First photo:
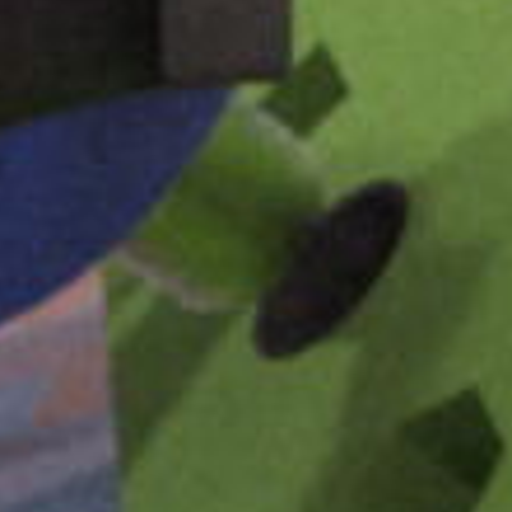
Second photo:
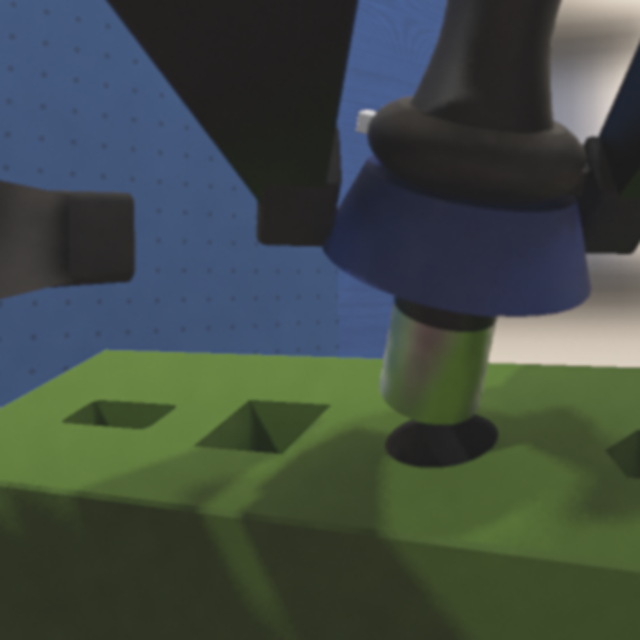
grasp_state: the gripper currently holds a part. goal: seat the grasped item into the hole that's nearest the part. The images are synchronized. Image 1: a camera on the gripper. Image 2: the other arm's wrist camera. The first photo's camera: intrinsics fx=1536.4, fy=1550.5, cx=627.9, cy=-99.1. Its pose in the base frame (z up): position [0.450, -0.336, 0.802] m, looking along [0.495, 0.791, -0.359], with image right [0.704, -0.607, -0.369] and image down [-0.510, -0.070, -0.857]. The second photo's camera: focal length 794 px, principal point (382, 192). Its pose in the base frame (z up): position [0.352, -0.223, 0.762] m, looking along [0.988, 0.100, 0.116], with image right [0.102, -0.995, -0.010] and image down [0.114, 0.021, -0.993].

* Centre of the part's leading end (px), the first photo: (250, 225)
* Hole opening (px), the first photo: (329, 266)
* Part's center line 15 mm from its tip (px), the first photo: (126, 136)
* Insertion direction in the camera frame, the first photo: [0.62, 0.67, 0.41]
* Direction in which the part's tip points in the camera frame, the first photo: [0.47, 0.59, 0.66]
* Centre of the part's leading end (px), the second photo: (428, 397)
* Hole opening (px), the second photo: (441, 438)
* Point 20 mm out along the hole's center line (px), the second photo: (425, 318)
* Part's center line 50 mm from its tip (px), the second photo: (488, 78)
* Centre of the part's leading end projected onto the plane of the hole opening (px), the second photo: (435, 443)
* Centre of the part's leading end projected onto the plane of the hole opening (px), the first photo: (314, 278)

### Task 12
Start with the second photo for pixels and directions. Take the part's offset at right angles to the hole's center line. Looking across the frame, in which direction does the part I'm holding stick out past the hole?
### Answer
To the left.

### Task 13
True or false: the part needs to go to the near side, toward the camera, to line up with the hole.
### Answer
False

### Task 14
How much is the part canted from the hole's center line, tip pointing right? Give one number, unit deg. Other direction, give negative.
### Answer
-17

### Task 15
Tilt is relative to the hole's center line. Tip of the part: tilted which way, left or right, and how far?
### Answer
17° to the left

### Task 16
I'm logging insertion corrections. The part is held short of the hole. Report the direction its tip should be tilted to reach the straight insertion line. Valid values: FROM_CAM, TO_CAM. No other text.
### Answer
TO_CAM

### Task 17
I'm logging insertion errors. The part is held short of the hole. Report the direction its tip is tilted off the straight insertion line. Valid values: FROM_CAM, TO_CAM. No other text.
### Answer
FROM_CAM

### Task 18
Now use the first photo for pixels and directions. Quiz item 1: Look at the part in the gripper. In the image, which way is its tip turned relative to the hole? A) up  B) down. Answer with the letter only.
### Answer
A

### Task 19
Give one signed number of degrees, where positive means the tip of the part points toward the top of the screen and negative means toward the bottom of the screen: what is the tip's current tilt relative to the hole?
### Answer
3
